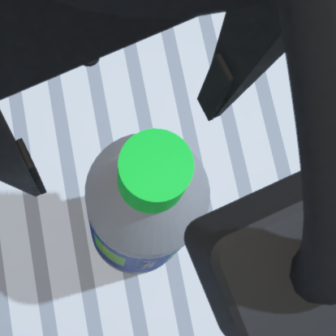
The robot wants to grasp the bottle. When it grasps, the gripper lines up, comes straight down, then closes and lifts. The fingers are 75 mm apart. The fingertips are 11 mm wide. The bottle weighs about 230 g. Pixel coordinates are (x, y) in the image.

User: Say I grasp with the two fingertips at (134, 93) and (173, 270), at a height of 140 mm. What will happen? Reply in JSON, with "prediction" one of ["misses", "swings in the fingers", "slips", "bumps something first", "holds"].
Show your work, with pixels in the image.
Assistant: Way in: clear.
The fingers overlap it by 24 mm from their tips.
Width at the pads: 27 mm
Once gripped, the pads press on it head-on.
Weight: about 230 g
Center of mass: (141, 210), 1 mm horizontally from the middle of where it's gripped
The pads can hold that.
Answer: {"prediction": "holds"}
